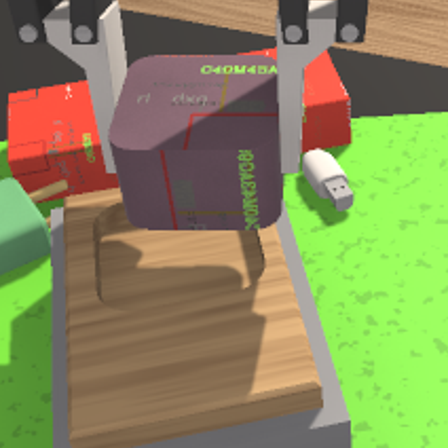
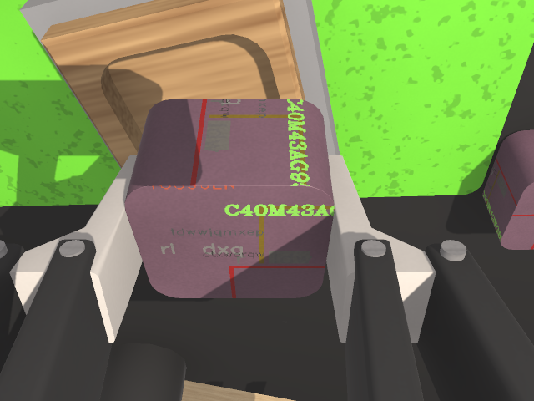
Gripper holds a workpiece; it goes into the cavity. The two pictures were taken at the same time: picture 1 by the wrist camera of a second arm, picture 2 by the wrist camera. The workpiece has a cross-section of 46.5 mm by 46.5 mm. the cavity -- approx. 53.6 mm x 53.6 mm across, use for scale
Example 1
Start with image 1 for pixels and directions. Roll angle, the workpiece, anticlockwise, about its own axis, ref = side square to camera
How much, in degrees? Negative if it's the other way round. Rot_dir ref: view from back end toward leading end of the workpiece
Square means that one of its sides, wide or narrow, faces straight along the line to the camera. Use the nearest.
-11
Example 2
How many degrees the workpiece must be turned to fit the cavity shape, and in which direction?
14° counterclockwise
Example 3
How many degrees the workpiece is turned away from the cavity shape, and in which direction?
14° clockwise
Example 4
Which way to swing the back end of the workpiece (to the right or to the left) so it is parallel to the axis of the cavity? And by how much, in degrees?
left, 1°
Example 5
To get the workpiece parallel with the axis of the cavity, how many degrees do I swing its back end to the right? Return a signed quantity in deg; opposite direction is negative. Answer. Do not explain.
-1
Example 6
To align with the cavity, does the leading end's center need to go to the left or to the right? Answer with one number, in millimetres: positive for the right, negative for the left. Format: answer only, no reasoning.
-14.1
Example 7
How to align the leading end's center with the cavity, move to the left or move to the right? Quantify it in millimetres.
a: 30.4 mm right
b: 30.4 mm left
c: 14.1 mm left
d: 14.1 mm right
c
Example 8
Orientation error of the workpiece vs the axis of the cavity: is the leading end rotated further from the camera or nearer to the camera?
further
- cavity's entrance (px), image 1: (176, 243)
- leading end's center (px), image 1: (209, 178)
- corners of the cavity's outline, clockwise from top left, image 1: (91, 206), (244, 179), (271, 284), (97, 317)
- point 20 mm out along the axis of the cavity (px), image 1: (166, 196)
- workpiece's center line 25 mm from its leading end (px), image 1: (200, 113)
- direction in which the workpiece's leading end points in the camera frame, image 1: [0.02, 0.70, 0.71]
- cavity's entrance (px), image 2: (201, 120)
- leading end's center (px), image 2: (238, 165)
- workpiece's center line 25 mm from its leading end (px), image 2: (234, 234)
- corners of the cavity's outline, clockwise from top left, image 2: (86, 65), (260, 26), (298, 166), (158, 188)
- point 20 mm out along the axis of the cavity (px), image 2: (193, 161)
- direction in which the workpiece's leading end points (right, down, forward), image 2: [0.00, -0.75, 0.66]
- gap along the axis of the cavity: 24.3 mm
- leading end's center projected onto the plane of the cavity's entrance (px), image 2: (243, 113)
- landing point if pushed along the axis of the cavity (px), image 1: (219, 236)
